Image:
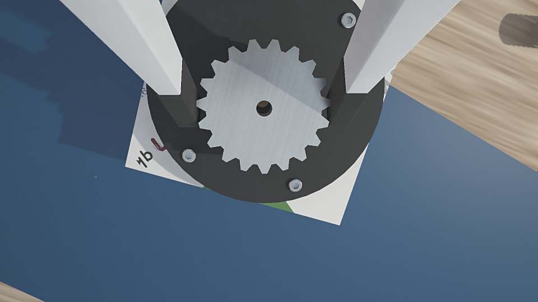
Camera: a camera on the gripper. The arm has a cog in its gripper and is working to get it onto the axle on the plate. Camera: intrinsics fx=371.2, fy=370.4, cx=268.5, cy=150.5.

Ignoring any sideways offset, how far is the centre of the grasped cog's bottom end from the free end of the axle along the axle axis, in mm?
Can't tell exactly from nearly end-on: probably 0 to 7 mm. A side view would help.

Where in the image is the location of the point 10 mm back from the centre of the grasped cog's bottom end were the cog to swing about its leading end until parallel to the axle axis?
(263,108)

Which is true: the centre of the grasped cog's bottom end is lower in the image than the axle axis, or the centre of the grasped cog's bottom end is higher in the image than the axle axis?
lower

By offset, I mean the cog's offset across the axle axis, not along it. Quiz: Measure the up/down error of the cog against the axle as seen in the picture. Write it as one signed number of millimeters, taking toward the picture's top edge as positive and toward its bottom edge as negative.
-2.6 mm

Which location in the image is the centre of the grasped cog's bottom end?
(263,106)

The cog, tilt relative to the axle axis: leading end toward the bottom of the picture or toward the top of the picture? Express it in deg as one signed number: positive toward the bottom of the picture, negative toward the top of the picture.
0

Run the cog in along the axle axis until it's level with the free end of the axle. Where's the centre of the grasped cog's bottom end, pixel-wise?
(263,106)

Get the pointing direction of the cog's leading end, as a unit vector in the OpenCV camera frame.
[-0.05, -0.20, 0.98]

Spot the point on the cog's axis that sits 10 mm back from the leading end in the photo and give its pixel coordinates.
(264,108)

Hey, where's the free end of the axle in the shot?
(262,100)

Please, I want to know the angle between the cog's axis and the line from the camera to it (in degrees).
5

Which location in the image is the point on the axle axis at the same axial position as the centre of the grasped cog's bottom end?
(262,100)

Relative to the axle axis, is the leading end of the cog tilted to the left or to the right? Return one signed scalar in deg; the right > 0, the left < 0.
-2
